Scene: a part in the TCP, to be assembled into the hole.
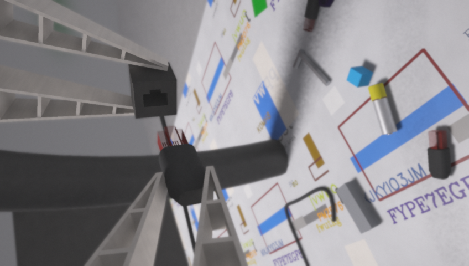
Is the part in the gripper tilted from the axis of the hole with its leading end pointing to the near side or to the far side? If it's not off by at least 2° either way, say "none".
none
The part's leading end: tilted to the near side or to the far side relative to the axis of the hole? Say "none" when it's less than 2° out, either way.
none
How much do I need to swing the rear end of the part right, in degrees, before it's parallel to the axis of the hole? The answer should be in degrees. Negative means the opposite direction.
-2
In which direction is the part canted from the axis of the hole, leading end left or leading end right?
left
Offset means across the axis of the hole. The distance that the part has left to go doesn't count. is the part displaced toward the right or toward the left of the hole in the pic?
toward the right
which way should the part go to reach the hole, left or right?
left
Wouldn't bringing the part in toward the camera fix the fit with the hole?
Yes
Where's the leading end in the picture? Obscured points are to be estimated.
(169, 135)
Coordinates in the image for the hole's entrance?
(155, 99)
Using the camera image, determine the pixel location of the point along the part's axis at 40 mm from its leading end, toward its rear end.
(192, 194)
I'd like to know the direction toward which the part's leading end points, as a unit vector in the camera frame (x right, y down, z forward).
[-0.37, -0.56, 0.74]
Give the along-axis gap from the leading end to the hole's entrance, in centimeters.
2.23 cm
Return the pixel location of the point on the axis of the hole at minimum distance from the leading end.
(163, 124)
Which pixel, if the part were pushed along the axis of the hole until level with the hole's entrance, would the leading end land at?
(161, 110)
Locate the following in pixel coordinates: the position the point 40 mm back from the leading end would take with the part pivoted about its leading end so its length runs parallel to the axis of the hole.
(188, 196)
